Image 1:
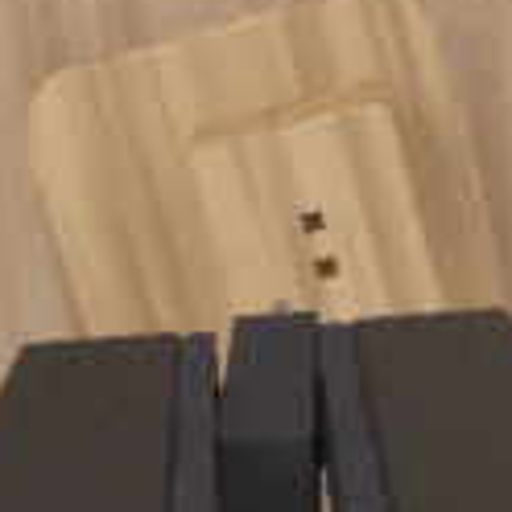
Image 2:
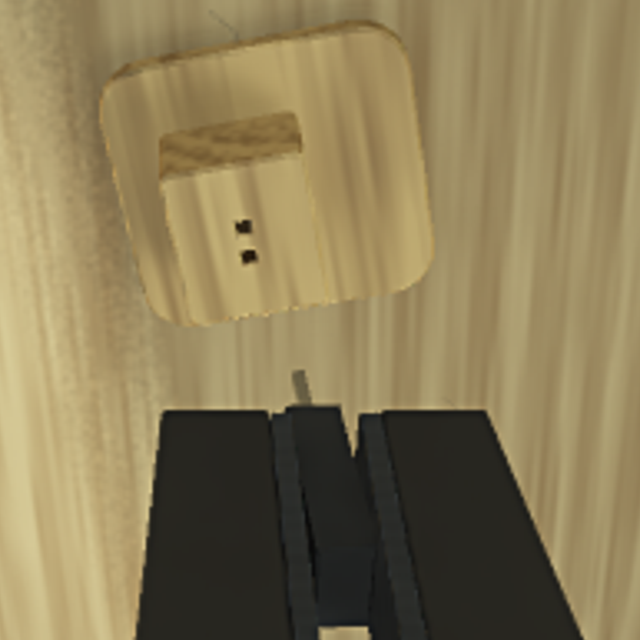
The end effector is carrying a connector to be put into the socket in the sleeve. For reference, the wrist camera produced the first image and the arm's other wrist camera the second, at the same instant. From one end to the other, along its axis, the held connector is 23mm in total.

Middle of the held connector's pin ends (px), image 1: [284, 337]
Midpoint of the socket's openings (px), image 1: [320, 246]
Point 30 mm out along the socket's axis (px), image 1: [350, 403]
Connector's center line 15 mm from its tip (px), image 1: [275, 440]
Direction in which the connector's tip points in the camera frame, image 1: [-0.01, -0.29, 0.96]
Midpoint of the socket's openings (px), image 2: [246, 243]
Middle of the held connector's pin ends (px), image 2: [296, 391]
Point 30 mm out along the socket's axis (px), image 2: [266, 441]
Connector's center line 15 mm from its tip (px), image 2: [325, 511]
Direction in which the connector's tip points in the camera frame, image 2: [-0.07, -0.50, 0.87]
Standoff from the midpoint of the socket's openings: 21.9 mm
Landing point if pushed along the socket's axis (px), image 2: [278, 253]
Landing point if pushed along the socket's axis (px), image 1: [273, 232]

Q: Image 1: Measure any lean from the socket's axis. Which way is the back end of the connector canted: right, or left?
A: It's canted left.

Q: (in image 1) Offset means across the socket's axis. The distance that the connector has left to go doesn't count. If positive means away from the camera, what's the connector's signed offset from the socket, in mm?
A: -1.5 mm

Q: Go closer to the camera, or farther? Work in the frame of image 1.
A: Farther.

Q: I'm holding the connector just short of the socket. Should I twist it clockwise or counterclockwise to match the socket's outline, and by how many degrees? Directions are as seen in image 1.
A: Counterclockwise, 12 degrees.

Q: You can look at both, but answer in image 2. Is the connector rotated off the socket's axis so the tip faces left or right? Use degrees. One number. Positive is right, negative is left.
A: -4
